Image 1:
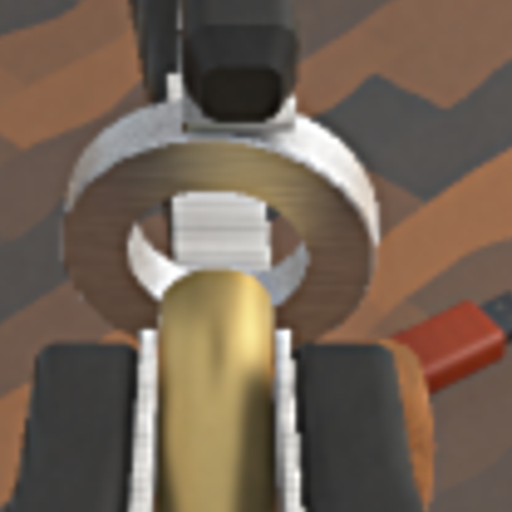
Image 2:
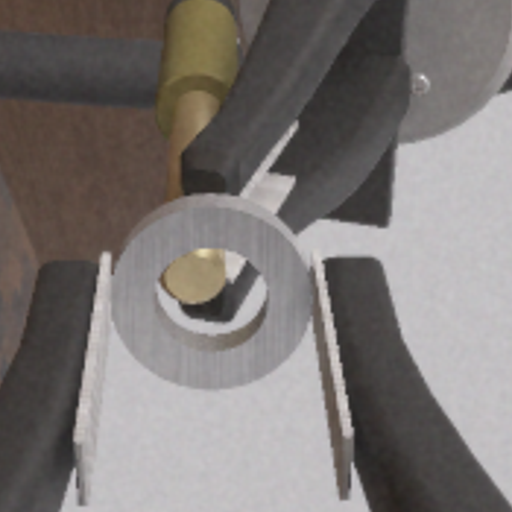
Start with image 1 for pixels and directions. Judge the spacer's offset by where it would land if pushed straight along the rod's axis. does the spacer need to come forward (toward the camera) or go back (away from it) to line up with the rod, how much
back, 2.6 mm
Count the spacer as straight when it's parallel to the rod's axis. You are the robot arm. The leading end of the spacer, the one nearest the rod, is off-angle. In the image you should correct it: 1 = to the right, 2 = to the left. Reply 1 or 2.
1
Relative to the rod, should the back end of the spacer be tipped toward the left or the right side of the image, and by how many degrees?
Toward the left side, 4 degrees
